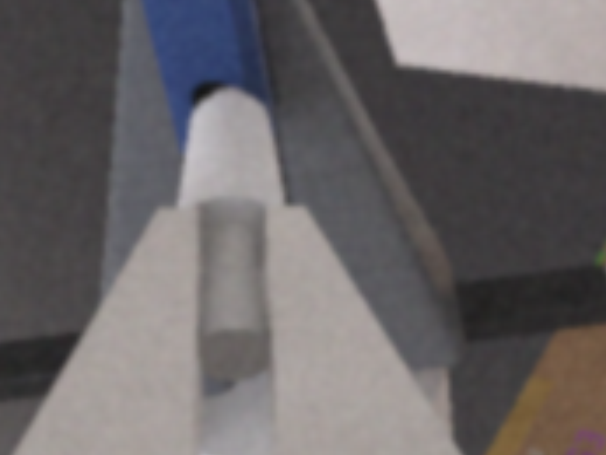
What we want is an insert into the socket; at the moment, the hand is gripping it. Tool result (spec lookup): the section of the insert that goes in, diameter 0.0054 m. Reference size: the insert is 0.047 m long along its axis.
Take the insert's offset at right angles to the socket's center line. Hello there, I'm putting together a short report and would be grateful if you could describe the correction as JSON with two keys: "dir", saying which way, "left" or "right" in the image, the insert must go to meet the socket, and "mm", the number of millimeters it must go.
{"dir": "left", "mm": 2.5}
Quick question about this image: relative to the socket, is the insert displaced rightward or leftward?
It's displaced rightward.
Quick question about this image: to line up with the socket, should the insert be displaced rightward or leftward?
It should be displaced leftward.
